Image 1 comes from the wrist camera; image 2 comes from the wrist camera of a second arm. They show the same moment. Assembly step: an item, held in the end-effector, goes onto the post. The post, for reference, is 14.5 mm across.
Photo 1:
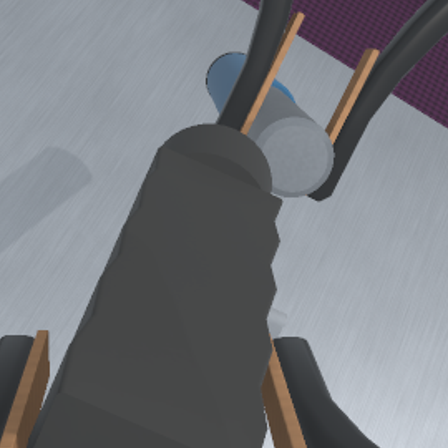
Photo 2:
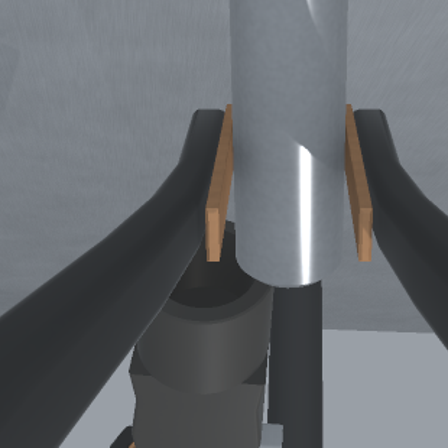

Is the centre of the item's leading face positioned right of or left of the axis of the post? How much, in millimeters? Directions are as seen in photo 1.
Left, 15.1 mm

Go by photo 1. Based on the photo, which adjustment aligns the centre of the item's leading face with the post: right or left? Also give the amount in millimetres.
Right, 15.1 mm

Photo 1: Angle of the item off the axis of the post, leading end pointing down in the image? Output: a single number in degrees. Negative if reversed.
-8

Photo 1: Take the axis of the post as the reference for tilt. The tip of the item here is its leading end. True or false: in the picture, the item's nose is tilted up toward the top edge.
True

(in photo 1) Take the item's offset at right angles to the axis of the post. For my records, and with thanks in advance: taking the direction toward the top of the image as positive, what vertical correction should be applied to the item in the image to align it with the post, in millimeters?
+2.7 mm
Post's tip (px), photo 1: (294, 159)
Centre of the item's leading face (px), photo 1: (210, 182)
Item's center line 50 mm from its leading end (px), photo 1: (172, 324)
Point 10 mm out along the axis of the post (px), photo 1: (302, 170)
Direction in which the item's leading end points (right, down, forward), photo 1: [0.15, -0.41, 0.90]
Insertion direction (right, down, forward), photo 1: [0.01, -0.27, 0.96]
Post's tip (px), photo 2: (289, 260)
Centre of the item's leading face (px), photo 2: (205, 265)
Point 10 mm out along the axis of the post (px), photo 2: (289, 321)
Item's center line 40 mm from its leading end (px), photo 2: (201, 432)
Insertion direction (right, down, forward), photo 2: [0.00, -0.95, -0.31]
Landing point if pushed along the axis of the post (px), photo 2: (203, 224)
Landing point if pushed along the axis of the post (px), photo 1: (208, 174)

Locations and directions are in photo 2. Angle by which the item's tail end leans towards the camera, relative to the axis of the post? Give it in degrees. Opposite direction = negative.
-11

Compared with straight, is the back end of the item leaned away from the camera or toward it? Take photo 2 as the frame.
Away from the camera
